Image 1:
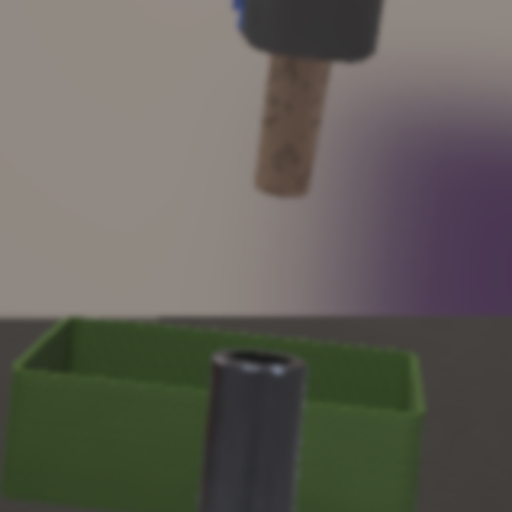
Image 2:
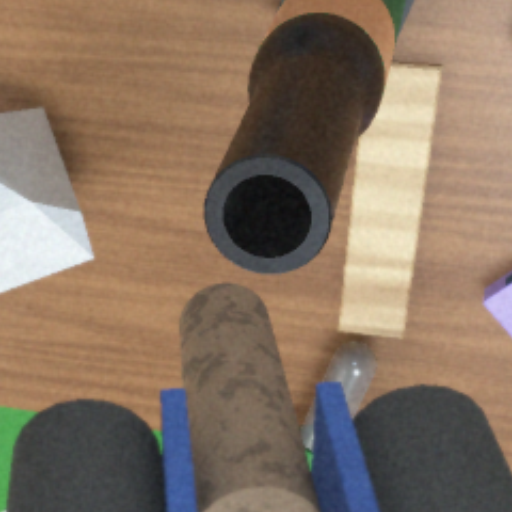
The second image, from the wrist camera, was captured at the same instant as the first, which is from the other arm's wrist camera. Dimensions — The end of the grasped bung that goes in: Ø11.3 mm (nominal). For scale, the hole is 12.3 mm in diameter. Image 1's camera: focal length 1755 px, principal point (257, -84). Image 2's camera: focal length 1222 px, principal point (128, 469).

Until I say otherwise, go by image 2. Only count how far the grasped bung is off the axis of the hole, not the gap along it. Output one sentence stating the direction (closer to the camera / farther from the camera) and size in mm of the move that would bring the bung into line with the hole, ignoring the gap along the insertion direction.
Move it 1 mm farther from the camera.

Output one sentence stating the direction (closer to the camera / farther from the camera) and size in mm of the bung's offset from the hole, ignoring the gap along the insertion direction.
The bung is 1 mm closer to the camera.

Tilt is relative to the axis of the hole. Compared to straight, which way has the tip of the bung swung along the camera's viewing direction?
Away from the camera
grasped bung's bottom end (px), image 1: (281, 187)
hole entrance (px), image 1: (259, 358)
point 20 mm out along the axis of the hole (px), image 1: (270, 249)
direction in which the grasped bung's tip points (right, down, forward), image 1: [-0.14, 0.97, 0.20]
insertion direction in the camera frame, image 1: [-0.10, 0.99, -0.06]
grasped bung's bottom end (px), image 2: (224, 323)
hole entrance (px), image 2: (266, 217)
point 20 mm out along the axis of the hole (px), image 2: (241, 285)
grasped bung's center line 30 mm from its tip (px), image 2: (247, 472)
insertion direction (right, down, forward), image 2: [0.24, -0.58, 0.78]
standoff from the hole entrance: 0.031 m
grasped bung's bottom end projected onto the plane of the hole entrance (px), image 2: (266, 210)
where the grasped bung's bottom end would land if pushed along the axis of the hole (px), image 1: (265, 358)
